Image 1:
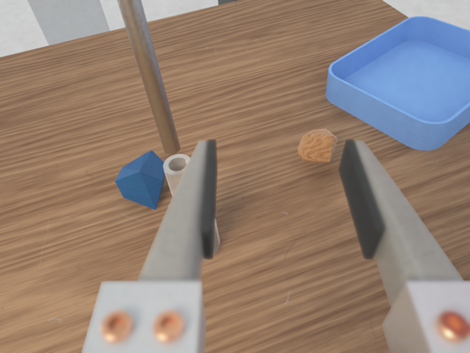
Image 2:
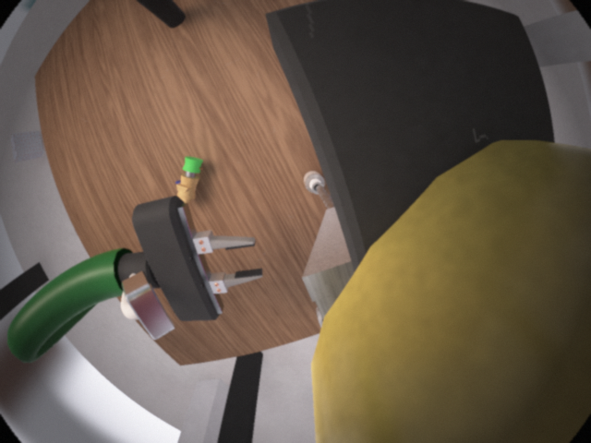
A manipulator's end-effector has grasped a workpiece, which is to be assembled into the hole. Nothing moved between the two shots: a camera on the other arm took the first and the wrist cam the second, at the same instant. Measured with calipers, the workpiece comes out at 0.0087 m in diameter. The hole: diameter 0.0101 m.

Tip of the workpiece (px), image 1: (172, 148)
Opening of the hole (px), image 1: (177, 164)
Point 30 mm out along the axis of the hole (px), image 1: (165, 121)
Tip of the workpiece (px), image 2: (319, 188)
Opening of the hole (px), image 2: (317, 188)
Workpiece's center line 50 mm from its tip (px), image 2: (325, 197)
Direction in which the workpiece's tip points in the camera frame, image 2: [-0.01, -0.31, 0.95]
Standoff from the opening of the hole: 1.03 cm
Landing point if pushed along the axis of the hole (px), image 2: (318, 187)
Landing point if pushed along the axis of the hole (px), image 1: (176, 162)

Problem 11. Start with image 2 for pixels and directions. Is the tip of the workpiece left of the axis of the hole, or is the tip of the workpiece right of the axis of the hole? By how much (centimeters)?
Right, 0.14 cm

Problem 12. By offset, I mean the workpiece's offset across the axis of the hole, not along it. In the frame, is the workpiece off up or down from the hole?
up

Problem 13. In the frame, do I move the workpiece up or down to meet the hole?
down
